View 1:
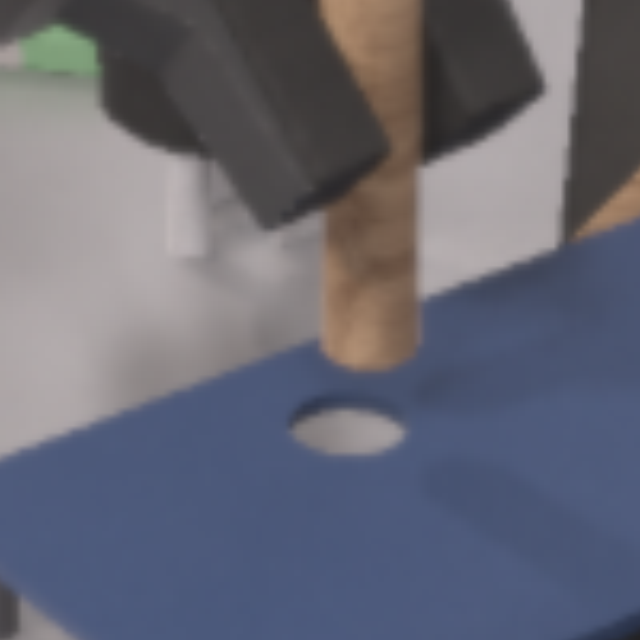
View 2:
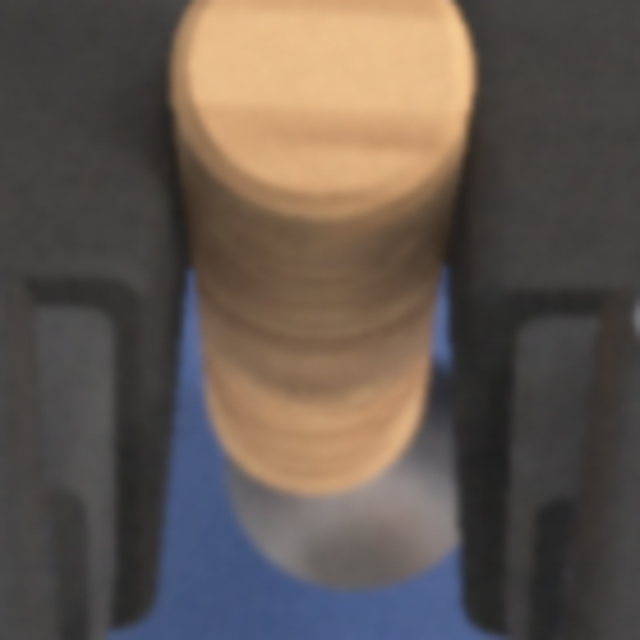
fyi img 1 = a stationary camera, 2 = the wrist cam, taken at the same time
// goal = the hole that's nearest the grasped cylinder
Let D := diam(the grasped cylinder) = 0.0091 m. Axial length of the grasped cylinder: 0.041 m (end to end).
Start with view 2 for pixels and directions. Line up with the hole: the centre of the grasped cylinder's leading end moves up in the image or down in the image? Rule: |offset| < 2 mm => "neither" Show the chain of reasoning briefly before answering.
Tip at x=314, y=387, hole at x=356, y=456
Gap along the axis ≈ 8.3 mm
Pushed straight in, it lands at x=319, y=431
Its miss has a component of 24.6 px up in the image
Scale that way ≈ 22.47 px/mm
Offset = 24.6 / 22.47 = 1.1 mm
Answer: neither
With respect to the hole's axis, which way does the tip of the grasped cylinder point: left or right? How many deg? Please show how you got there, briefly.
Tip at x=314, y=387
30 mm back along its center line: x=319, y=176
If it were straight, that would be at x=288, y=175
The difference has a component of 30.6 px right
At about 29.98 px/mm, that's 30.6 / 29.98 = 1.0 mm
Its top leans asin(1.0 / 30) = 2° that way, so its tip points left
Answer: 2° left
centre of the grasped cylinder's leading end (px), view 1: x=370, y=349
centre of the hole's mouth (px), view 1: x=348, y=423
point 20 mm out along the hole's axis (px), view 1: x=353, y=243
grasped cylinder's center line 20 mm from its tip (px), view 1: x=369, y=167
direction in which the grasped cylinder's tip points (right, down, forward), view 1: [0.03, 0.81, 0.58]
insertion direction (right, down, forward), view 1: [0.00, 0.82, 0.57]
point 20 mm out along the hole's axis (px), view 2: x=347, y=343
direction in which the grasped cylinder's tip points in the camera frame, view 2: [-0.02, 0.44, 0.90]
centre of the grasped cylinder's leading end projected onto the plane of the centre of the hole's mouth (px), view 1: x=368, y=422
